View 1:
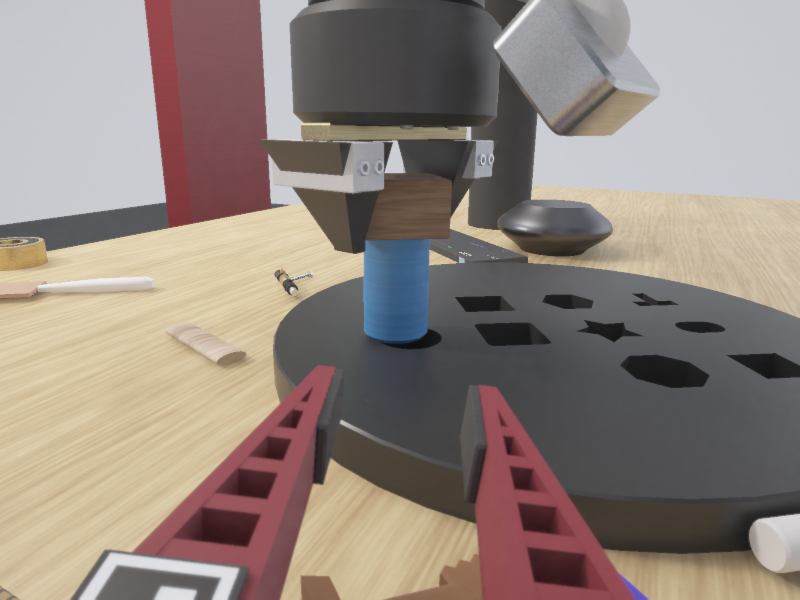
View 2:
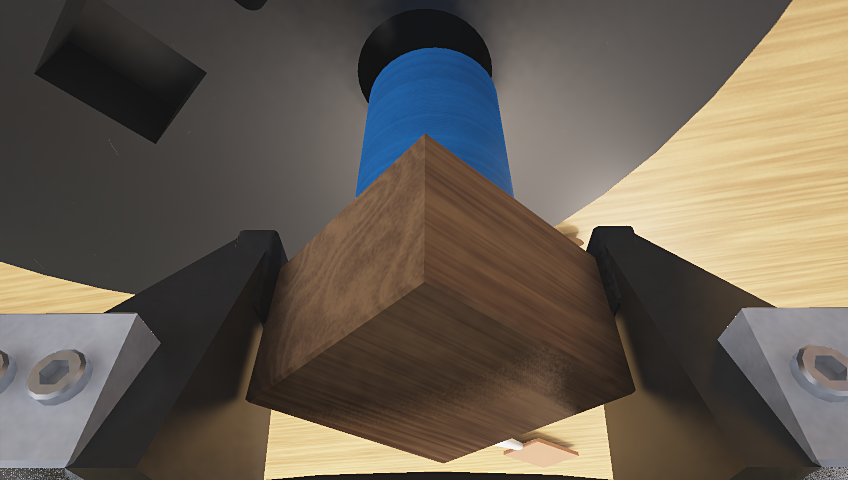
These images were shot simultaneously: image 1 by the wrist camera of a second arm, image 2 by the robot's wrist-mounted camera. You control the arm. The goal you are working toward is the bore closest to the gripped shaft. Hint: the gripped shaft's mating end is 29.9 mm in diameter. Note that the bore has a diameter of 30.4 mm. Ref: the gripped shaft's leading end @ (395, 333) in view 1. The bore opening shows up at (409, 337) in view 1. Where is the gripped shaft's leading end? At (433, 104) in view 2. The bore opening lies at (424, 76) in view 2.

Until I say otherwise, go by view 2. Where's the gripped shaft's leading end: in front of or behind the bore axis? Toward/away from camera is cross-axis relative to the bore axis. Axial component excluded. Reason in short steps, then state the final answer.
View 2: tip at (433, 104), bore at (424, 76)
View 1: tip at (395, 333), bore at (409, 337)
Let g be the gap along the axis, d the offset away from view 2's camera, and s the offset to the right in view 2
s ≈ 1.9 mm
In view 2 it looks 6.2 mm out along the axis: 0.5 g + 0.87 d - 0.01 s = 6.2
In view 1 it looks 1.5 mm out along the axis: 0.93 g + 0.21 d - 0.29 s = 1.5
Solving: g = 0.7 mm, d = 6.8 mm
=> Behind
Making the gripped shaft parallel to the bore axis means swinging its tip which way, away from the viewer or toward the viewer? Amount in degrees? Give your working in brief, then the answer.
If it were straight, the gripped shaft would be seen about 33° from end-on
It's seen about 33° from end-on
Its back end leans 33 - 33 = 0°
=> 0°
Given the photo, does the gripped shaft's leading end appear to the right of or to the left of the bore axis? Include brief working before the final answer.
Tip at (433, 104), bore at (424, 76)
Gap along the axis ≈ 0.7 mm
Pushed straight in, it lands at (433, 102)
Its miss has a component of 8.4 px to the right
Scale that way ≈ 4.31 px/mm
Offset = 8.4 / 4.31 = 1.9 mm
=> Right
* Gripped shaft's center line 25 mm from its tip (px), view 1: (396, 282)
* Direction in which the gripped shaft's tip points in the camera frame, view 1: [-0.02, 0.96, 0.29]
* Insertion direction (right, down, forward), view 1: [-0.02, 0.96, 0.29]
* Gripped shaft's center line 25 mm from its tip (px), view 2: (434, 173)
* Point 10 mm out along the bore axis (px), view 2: (424, 100)
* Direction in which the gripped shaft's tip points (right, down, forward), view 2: [0.01, -0.74, 0.67]
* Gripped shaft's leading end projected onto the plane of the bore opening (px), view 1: (395, 334)
